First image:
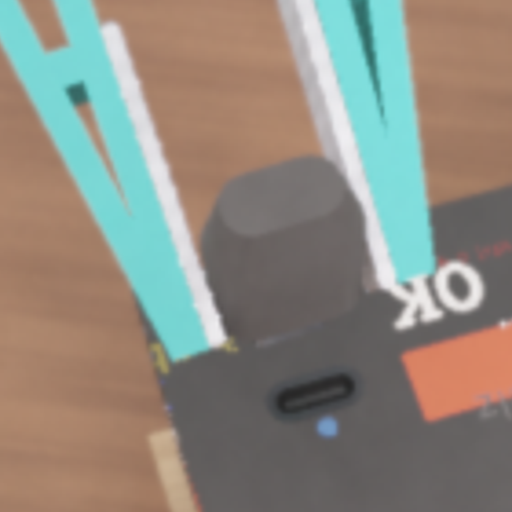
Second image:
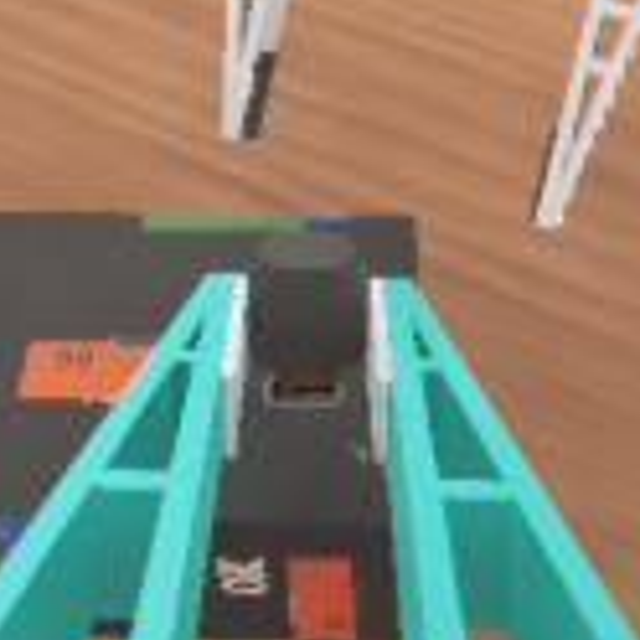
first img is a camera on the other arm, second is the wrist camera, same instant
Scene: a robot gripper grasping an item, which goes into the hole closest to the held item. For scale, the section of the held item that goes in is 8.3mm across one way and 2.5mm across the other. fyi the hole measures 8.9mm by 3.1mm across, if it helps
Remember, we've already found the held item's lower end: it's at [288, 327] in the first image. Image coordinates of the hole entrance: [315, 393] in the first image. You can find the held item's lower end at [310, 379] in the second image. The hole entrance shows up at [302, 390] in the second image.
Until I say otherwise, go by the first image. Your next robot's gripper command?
Swing the item's rear end 6° farther from the camera, pivoting on its tip. Move the item 2.4 mm right and 3.0 mm closer to the camera. Then slide it straight in.
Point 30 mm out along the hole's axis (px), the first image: [308, 217]
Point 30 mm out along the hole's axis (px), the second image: [290, 257]
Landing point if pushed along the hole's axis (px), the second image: [313, 414]
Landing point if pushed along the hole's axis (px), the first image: [291, 370]
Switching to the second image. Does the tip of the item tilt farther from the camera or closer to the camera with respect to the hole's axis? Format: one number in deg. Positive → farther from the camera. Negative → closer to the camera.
-6
